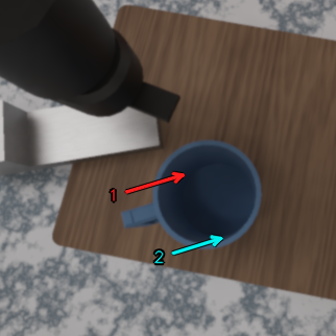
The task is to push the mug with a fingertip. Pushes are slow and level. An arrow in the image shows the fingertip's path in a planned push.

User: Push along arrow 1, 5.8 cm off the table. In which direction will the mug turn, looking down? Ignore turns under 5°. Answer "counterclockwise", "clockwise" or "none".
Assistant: clockwise
